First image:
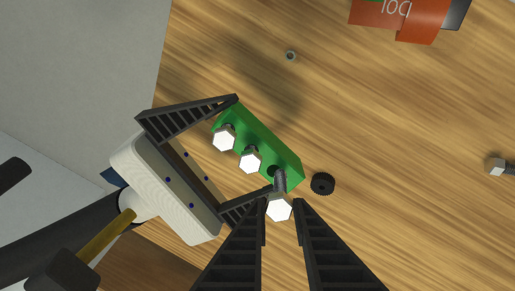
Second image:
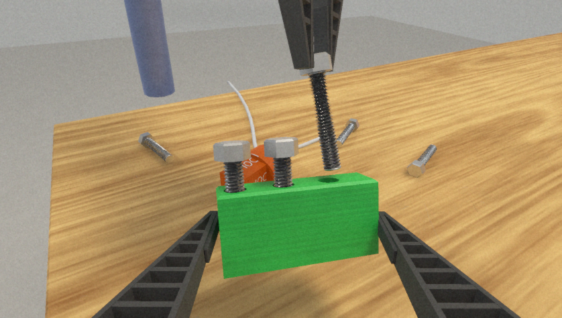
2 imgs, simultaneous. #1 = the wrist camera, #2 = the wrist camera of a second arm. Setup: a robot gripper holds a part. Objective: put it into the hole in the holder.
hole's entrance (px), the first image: (273, 171)
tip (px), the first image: (280, 174)
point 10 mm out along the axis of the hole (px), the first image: (274, 176)
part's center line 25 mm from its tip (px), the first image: (279, 186)
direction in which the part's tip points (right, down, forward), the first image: [0.09, -0.26, 0.96]
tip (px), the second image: (332, 168)
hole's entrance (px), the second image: (328, 180)
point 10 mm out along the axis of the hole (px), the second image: (328, 161)
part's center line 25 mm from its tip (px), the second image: (325, 123)
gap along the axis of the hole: 5.3 mm
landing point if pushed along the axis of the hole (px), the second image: (332, 178)
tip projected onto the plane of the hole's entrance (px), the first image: (280, 171)
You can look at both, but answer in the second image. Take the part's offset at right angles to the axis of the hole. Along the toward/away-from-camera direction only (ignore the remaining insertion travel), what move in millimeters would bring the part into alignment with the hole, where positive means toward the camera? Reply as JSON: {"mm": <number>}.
{"mm": 4.7}
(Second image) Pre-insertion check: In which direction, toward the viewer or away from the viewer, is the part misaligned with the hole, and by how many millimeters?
Away from the viewer, 4.7 mm
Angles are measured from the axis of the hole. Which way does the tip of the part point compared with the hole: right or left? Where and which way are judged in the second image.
Right
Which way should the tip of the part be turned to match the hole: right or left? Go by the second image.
Left
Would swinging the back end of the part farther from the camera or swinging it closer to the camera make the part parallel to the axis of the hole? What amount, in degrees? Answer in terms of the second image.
1.2 degrees farther
